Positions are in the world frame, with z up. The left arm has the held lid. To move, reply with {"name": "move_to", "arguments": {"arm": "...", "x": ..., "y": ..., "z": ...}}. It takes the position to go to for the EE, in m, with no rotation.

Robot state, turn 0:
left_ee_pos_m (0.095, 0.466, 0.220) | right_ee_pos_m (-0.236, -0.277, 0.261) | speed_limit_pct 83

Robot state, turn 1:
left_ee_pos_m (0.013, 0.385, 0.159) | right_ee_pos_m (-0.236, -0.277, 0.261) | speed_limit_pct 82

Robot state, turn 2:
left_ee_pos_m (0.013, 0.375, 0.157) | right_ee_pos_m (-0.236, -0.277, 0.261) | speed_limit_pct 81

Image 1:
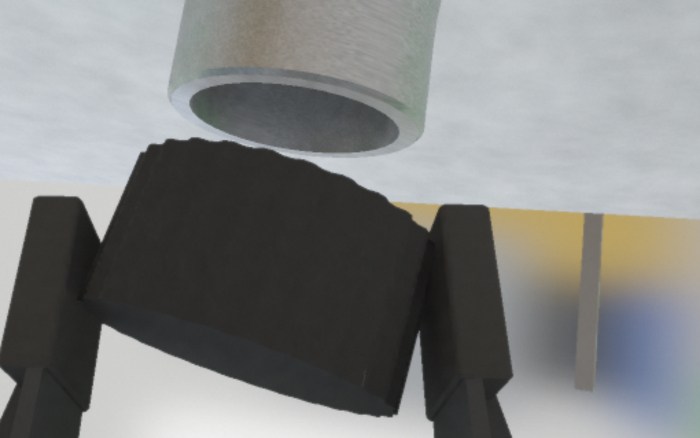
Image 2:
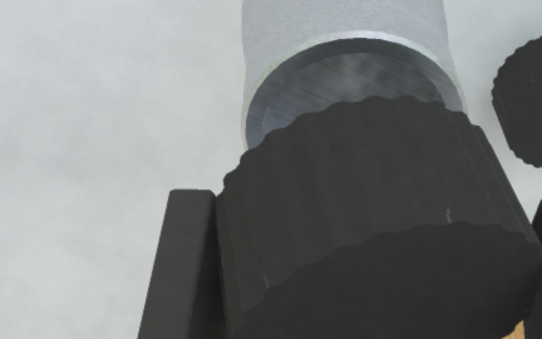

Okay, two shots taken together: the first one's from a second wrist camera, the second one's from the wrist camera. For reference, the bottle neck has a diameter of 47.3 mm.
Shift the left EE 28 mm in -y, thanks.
{"name": "move_to", "arguments": {"arm": "left", "x": 0.013, "y": 0.347, "z": 0.157}}
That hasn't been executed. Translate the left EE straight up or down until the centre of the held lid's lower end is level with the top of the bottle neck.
{"name": "move_to", "arguments": {"arm": "left", "x": 0.013, "y": 0.375, "z": 0.139}}
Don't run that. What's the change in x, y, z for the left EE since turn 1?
(0.000, -0.010, -0.002)
